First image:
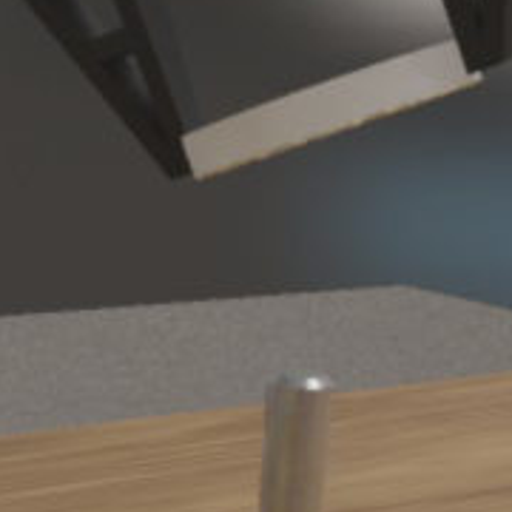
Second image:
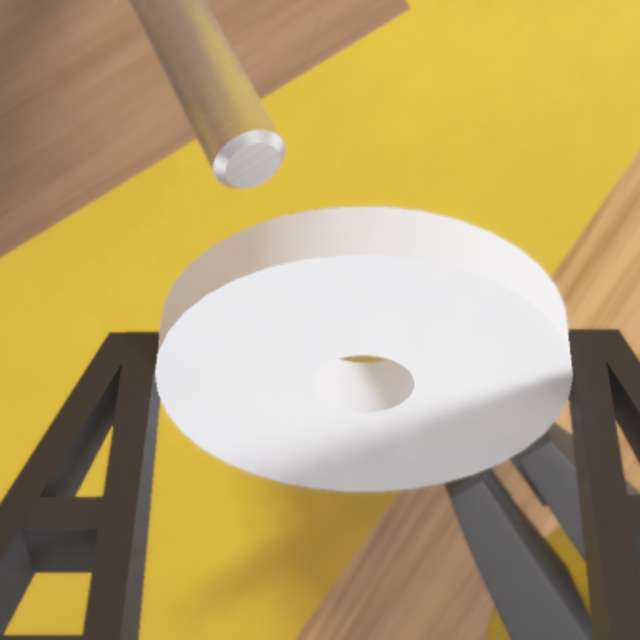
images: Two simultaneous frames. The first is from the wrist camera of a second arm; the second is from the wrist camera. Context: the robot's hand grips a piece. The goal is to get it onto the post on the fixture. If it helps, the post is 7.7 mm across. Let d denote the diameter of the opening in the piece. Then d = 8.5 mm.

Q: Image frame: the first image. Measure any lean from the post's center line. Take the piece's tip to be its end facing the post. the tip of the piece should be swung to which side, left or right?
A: left

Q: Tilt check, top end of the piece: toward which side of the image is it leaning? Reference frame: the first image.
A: Left

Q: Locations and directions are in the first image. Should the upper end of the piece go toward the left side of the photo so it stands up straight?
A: No

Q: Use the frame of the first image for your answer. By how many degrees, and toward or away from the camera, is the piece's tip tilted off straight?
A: 4.4 degrees, toward the camera.

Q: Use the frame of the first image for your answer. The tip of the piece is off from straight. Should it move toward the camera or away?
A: away

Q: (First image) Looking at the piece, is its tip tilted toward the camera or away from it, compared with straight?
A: toward

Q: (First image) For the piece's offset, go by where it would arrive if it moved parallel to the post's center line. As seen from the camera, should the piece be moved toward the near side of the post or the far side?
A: near

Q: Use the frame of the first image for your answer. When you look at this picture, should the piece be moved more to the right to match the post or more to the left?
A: left

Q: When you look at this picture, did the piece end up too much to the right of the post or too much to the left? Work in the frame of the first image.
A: right
